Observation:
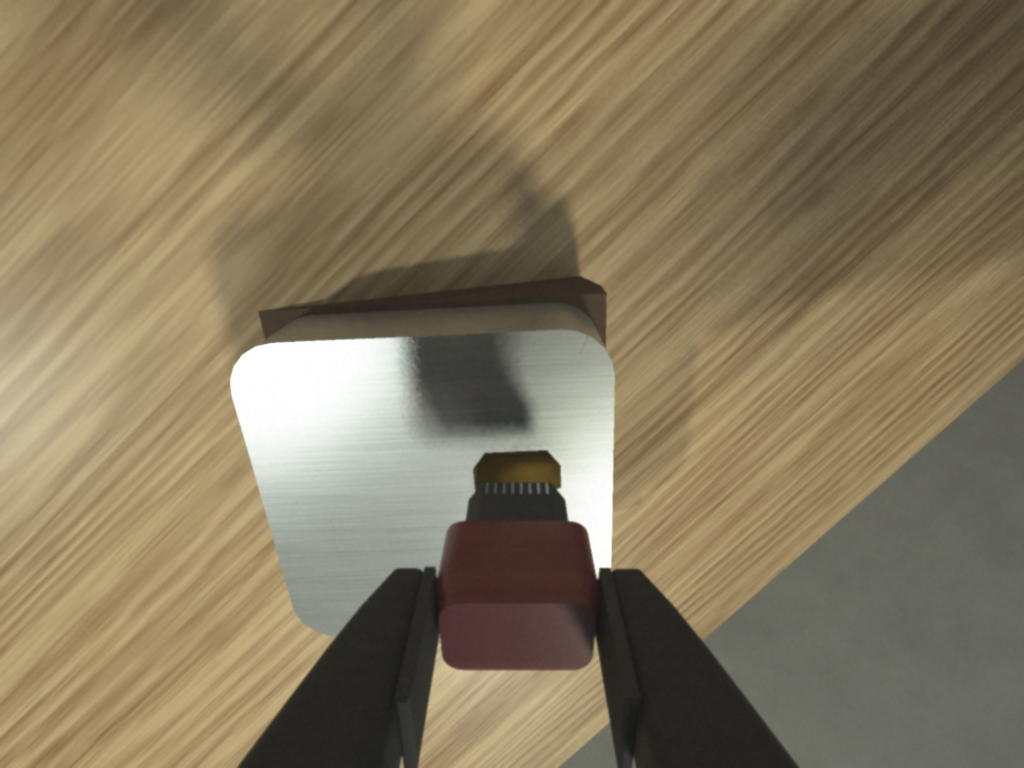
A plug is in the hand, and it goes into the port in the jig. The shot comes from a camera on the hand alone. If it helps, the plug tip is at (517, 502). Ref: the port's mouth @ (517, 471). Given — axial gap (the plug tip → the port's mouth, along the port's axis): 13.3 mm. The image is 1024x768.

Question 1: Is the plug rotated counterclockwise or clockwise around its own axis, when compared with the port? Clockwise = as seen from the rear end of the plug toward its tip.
clockwise
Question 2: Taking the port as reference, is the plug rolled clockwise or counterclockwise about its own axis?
clockwise
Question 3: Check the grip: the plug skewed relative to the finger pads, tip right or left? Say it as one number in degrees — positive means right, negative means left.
0
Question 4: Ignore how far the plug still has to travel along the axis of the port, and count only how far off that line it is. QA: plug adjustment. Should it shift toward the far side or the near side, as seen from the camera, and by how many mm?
Far side, 1 mm
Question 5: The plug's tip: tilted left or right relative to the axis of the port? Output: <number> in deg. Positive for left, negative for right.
0
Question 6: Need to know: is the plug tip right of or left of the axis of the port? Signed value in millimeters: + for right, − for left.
0
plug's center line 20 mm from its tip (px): (517, 574)
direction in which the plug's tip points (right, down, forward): [0.01, -0.39, 0.92]
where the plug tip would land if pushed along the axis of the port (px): (516, 467)
